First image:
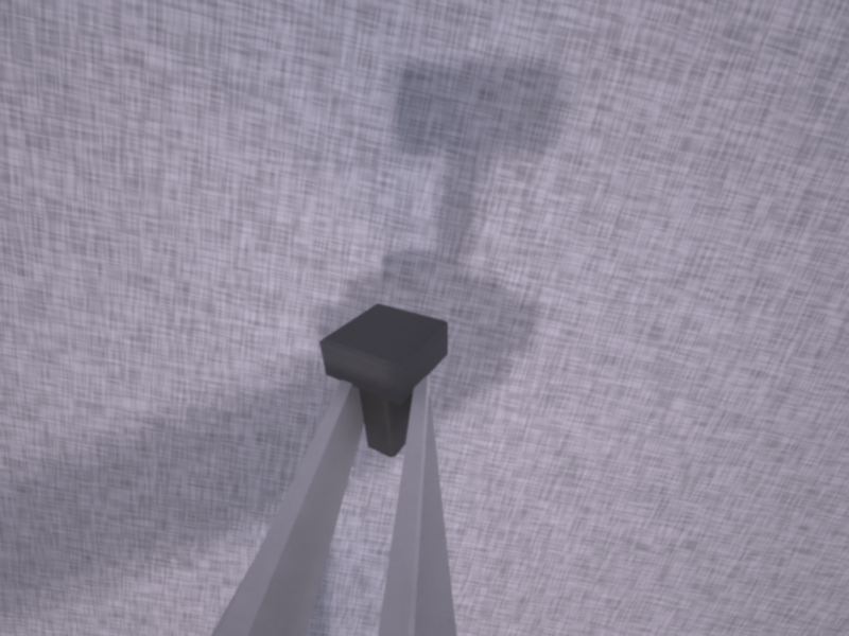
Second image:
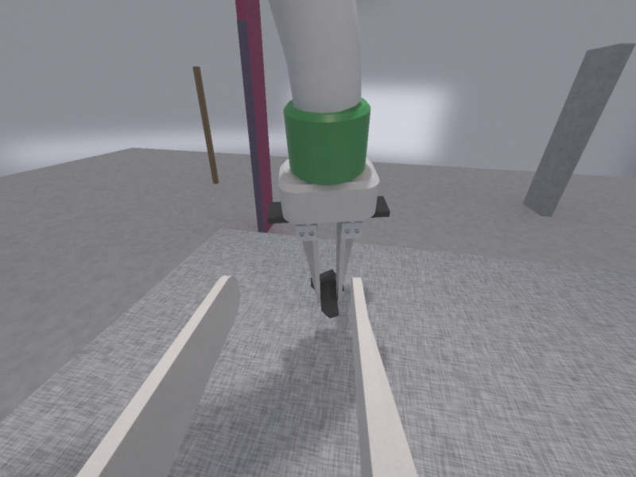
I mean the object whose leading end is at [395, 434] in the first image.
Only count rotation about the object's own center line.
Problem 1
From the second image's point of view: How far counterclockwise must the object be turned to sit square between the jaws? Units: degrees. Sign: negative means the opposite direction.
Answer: -27
